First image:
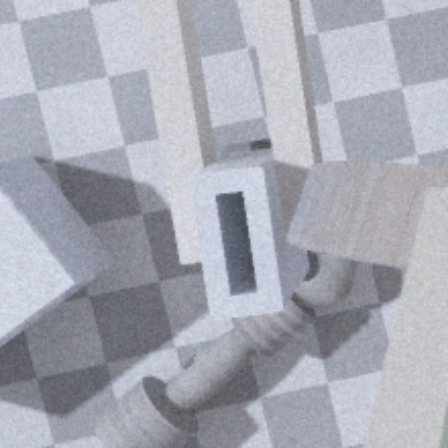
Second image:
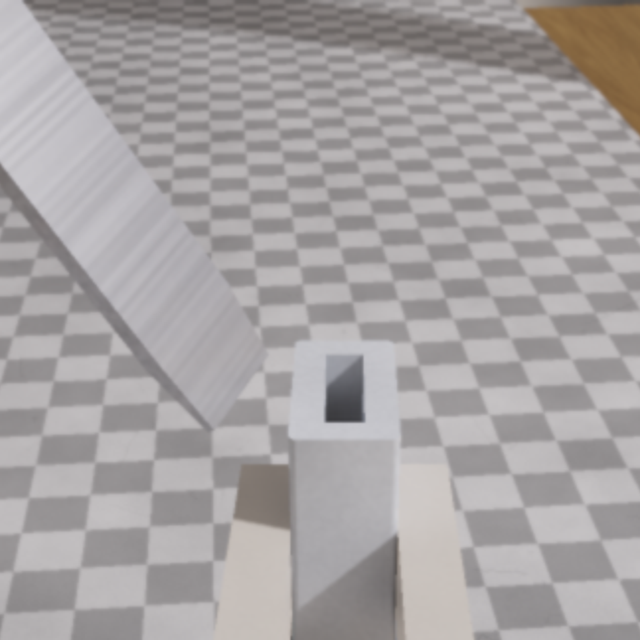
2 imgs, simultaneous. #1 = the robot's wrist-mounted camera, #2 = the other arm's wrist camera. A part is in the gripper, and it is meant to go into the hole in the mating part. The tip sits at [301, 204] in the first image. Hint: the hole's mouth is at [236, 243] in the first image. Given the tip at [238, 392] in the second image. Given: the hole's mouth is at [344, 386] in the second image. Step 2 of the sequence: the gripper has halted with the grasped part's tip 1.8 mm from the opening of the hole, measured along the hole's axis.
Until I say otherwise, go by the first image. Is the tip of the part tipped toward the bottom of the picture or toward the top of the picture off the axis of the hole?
Down

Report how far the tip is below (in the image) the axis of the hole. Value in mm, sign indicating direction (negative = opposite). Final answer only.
-5.9

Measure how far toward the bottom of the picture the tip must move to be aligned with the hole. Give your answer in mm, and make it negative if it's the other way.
5.9

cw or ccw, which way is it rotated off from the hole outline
cw

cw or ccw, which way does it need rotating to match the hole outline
ccw

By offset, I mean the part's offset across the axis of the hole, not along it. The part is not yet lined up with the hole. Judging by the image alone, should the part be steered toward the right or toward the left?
Toward the left

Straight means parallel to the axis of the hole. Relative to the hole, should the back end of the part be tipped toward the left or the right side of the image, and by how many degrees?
Toward the left side, 32 degrees
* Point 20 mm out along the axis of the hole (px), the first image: [208, 270]
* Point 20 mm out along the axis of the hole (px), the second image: [345, 191]
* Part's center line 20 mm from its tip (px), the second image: [110, 223]
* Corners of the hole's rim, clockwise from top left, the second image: [325, 354], [363, 354], [365, 422], [323, 422]
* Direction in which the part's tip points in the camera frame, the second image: [0.54, 0.72, 0.44]
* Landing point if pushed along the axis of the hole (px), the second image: [239, 409]
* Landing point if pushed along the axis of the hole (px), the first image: [302, 202]
